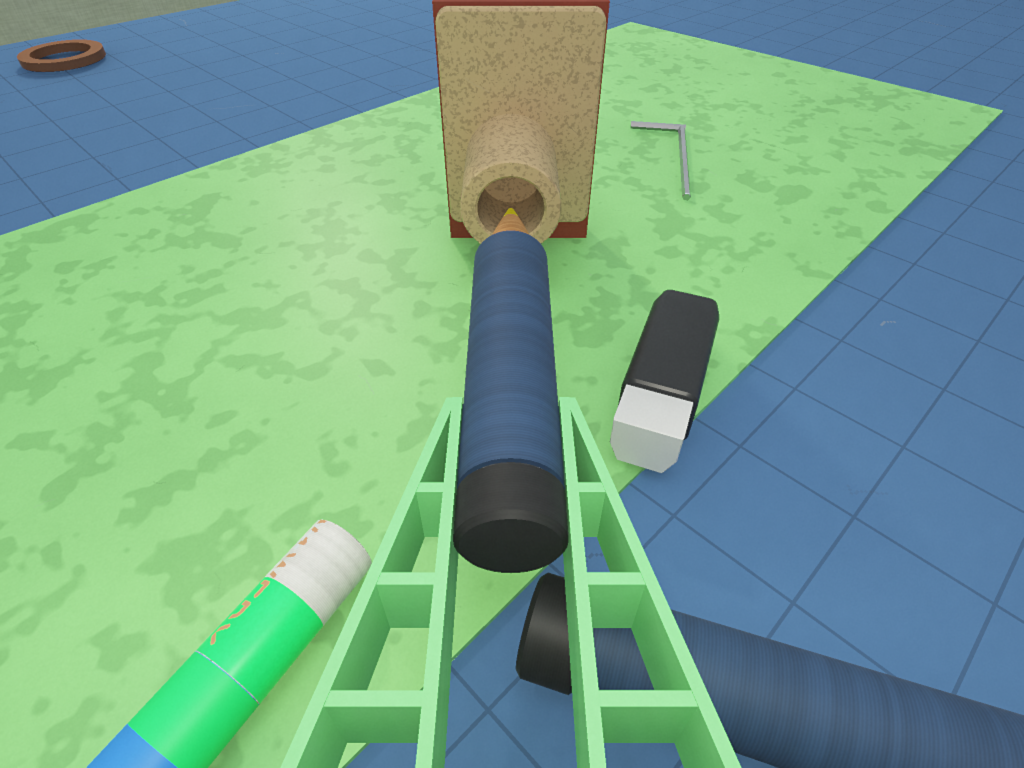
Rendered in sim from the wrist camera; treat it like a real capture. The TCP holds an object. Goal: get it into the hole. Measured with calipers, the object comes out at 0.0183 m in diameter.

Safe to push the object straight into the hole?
Yes. It's lined up and straight, so guide it straight in.
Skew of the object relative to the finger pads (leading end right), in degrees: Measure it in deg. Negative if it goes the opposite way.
0.0
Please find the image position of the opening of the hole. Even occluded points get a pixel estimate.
(510, 210)
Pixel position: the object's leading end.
(510, 210)
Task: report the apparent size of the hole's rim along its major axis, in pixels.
67 px
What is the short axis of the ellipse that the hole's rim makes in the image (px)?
61 px
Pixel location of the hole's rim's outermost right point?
(544, 210)
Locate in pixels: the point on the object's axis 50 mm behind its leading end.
(510, 324)
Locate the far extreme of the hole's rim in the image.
(510, 239)
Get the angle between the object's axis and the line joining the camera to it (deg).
28.9°
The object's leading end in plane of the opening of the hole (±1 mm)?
Yes
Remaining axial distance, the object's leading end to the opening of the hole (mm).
0 mm
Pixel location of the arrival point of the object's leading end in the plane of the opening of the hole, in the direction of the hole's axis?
(510, 210)
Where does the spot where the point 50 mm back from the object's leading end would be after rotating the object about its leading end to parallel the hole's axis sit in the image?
(510, 324)
